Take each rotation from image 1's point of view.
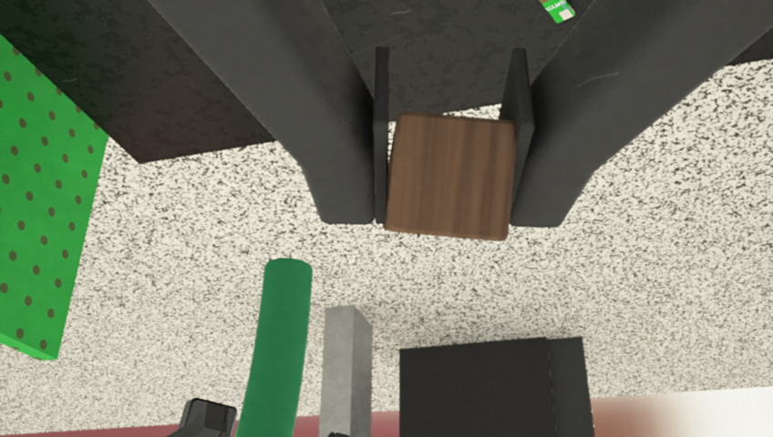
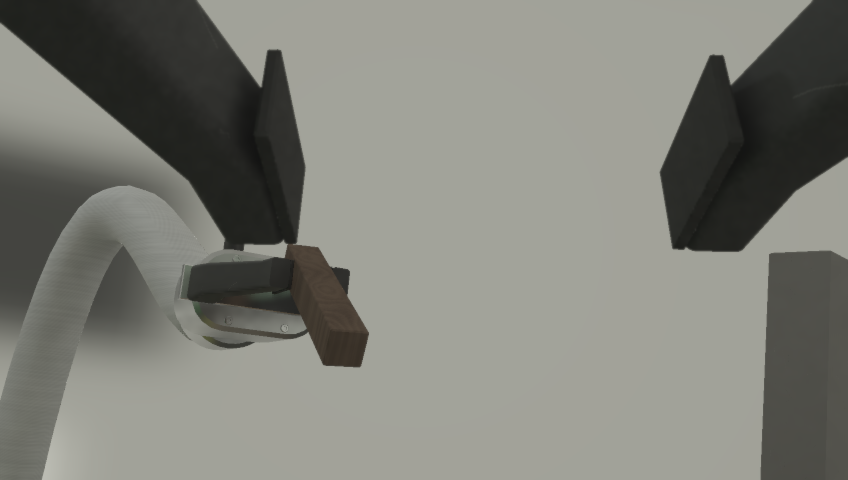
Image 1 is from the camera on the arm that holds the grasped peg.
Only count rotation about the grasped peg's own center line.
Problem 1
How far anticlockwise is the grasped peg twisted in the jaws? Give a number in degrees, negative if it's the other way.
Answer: -4

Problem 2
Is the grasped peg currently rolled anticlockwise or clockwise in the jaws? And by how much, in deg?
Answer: 4° clockwise

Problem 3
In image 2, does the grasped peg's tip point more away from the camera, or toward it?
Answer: toward
